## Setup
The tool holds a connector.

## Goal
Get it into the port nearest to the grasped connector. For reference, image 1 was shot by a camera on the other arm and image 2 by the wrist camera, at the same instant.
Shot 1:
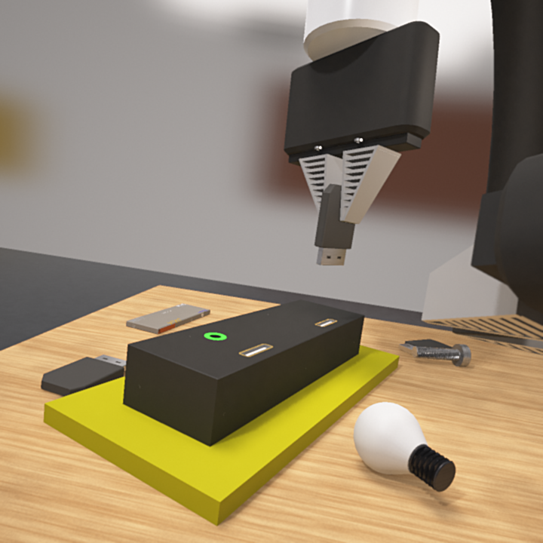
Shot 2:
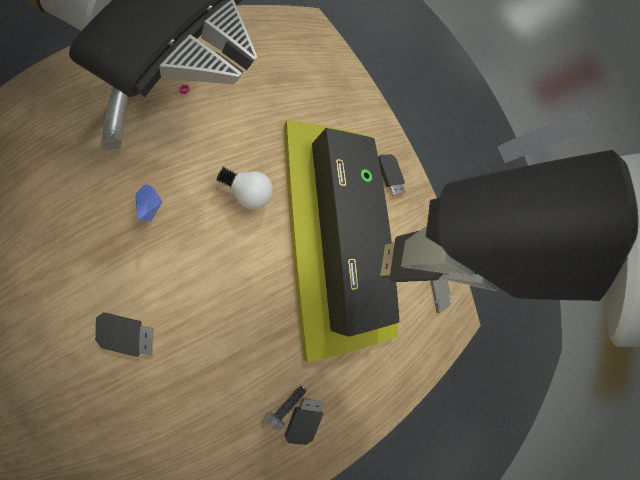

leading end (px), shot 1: (330, 264)
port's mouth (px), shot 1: (326, 322)
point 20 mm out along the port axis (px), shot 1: (330, 294)
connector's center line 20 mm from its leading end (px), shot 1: (335, 234)
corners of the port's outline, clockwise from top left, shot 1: (315, 324), (329, 319), (336, 320), (322, 326)
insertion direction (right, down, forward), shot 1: [-0.13, 0.98, 0.15]
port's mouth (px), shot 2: (353, 274)
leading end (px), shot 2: (385, 260)
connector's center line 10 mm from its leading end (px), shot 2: (394, 259)
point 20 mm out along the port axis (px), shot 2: (368, 272)
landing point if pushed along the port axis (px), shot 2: (352, 265)
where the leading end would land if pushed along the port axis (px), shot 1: (321, 324)

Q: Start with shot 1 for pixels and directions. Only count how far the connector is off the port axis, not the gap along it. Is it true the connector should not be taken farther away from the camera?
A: No

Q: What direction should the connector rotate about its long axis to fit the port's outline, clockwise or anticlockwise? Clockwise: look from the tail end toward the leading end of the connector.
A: anticlockwise

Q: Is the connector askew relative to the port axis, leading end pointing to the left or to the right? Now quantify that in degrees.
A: 1° left
